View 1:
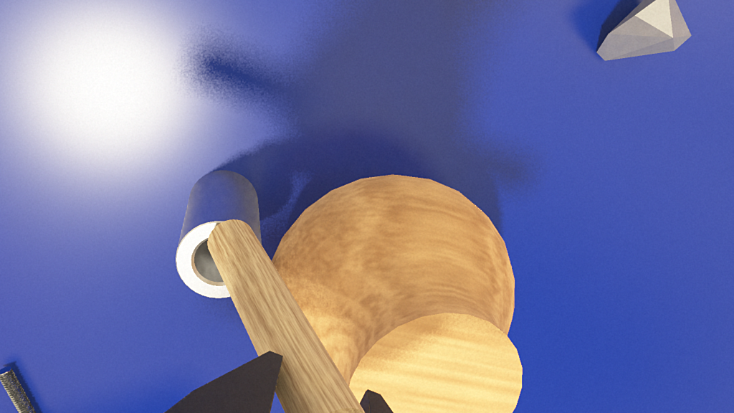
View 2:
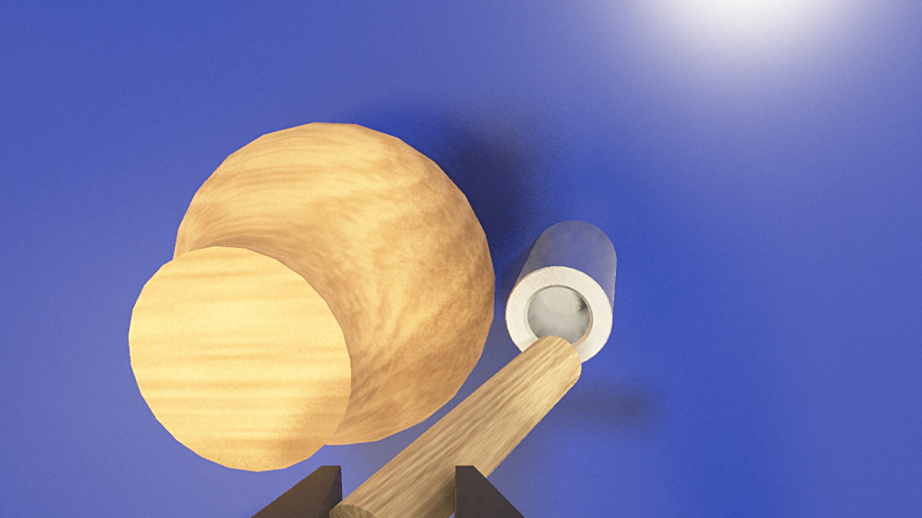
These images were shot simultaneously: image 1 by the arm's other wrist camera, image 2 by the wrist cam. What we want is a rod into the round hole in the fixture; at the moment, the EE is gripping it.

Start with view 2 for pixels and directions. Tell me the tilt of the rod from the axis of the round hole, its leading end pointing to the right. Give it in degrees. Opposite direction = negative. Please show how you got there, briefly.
Leading end at [554, 363]
50 mm back along its center line: [465, 446]
If it were straight, that would be at [530, 458]
The difference has a component of 66.3 px to the left
At about 4.96 px/mm, that's 66.3 / 4.96 = 13.4 mm
Its back end leans asin(13.4 / 50) = 16° that way, so its leading end points to the right
Final answer: 16

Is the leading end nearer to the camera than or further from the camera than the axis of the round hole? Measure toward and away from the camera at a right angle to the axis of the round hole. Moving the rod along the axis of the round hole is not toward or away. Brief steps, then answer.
View 2: leading end at [554, 363], round hole at [557, 318]
View 1: leading end at [230, 240], round hole at [219, 261]
Let g be the gap along the axis, d the offset away from view 2's camera, and s the offset to the right in view 2
s ≈ 2.0 mm
In view 2 it looks 11.5 mm out along the axis: 0.34 g + 0.94 d - 0.01 s = 11.5
In view 1 it looks -6.8 mm out along the axis: 0.42 g - 0.8 d - 0.43 s = -6.8
Solving: g = 5.4 mm, d = 10.3 mm
Final answer: further
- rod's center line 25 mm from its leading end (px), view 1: [252, 280]
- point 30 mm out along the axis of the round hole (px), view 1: [216, 304]
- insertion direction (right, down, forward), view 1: [-0.19, -0.34, 0.92]
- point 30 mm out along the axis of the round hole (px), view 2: [545, 361]
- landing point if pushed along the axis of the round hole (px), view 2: [556, 355]
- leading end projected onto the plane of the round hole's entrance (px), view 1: [231, 233]

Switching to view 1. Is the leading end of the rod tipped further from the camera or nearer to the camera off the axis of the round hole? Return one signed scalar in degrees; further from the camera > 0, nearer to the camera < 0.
-5

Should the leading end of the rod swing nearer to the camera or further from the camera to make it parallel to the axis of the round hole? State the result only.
further
